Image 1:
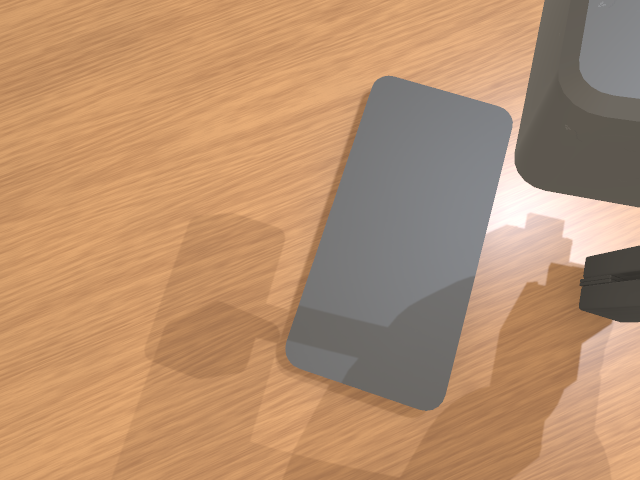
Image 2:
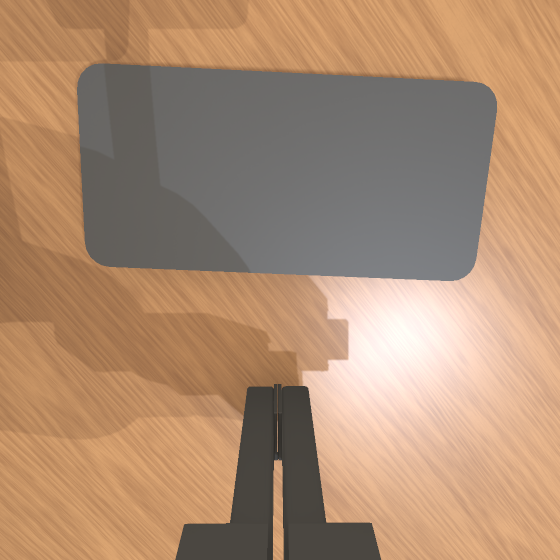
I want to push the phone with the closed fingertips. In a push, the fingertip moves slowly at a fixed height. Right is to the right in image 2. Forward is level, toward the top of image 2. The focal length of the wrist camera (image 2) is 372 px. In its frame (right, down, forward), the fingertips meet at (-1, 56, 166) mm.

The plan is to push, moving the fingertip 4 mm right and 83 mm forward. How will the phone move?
It slides along with almost no turn.
